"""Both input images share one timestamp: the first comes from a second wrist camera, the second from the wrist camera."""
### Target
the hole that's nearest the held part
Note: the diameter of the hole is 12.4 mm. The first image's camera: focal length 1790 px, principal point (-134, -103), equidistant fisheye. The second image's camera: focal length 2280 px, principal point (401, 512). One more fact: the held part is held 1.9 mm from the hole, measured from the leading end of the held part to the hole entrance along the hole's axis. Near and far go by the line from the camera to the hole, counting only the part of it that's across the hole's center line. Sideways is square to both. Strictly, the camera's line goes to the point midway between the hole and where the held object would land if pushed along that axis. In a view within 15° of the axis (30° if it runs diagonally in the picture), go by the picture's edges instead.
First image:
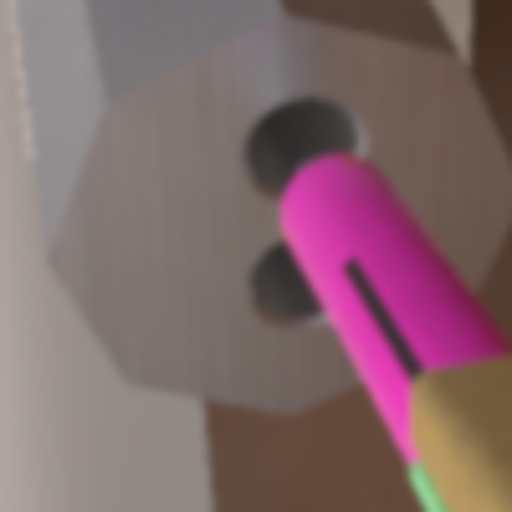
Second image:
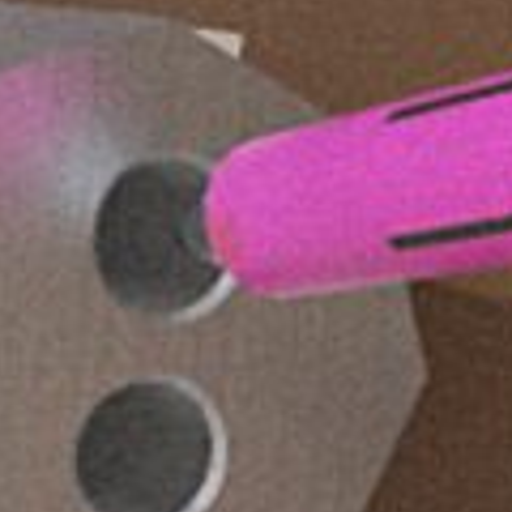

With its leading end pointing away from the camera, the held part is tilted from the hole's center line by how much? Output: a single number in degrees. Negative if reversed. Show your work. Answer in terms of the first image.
If it were straight, the held part would be seen about 35° from end-on
It's seen about 24° from end-on
Its rear end leans 35 - 24 = 11° nearer to the camera, so its leading end points further from the camera
=> 11
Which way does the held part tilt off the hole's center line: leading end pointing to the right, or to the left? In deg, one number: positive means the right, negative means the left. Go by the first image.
-5
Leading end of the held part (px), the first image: (305, 159)
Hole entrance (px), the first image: (304, 150)
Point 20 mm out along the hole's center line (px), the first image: (343, 257)
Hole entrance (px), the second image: (171, 238)
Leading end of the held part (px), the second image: (179, 238)
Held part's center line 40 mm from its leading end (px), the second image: (475, 177)
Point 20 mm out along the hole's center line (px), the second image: (291, 270)
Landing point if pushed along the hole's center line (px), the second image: (168, 235)
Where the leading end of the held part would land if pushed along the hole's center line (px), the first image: (302, 149)
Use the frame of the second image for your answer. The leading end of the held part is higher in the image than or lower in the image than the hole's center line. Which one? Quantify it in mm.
Higher, 0.1 mm
